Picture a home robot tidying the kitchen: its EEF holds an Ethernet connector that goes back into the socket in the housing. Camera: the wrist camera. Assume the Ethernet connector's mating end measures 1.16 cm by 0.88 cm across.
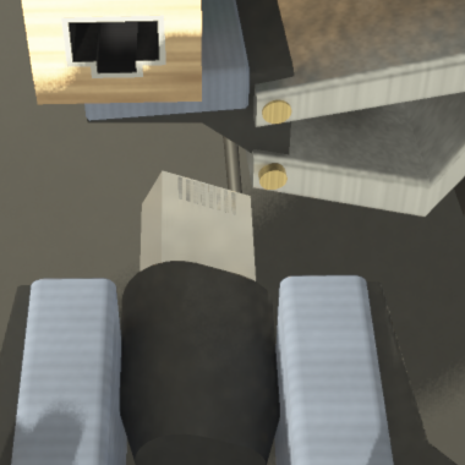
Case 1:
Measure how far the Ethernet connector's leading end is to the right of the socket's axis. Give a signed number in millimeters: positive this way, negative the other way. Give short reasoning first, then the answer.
Tip at (195, 198), socket at (114, 41)
Gap along the axis ≈ 25.9 mm
Pushed straight in, it lands at (193, 59)
Its miss has a component of 79.2 px right
Scale that way ≈ 7.25 px/mm
Offset = 79.2 / 7.25 = 10.9 mm
So: 10.9
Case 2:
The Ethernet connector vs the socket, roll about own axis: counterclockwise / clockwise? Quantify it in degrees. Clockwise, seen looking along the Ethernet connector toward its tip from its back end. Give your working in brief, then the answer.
Across its tip, its midline runs from (151, 186) to (238, 211)
Matched to the socket, that would run from (148, 199) to (243, 198)
So it's rolled about 24° clockwise
So: Clockwise, 24°
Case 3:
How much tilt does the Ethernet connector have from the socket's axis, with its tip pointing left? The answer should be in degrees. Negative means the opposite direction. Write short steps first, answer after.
Tip at (195, 198)
30 mm back along its center line: (199, 415)
If it were straight, that would be at (199, 415)
The difference has a component of 0.0 px right
At about 9.65 px/mm, that's 0.0 / 9.65 = 0.0 mm
Its back end leans asin(0.0 / 30) = 0° that way
So: 0
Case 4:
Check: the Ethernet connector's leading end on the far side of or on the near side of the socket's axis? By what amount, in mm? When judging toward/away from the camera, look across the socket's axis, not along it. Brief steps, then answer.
Tip at (195, 198), socket at (114, 41)
Gap along the axis ≈ 25.9 mm
Pushed straight in, it lands at (193, 59)
Its miss has a component of 15.8 px to the far side
Scale that way ≈ 5.5 px/mm
Offset = 15.8 / 5.5 = 2.9 mm
So: Far side, 2.9 mm
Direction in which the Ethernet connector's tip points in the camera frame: [0.02, -0.70, 0.71]
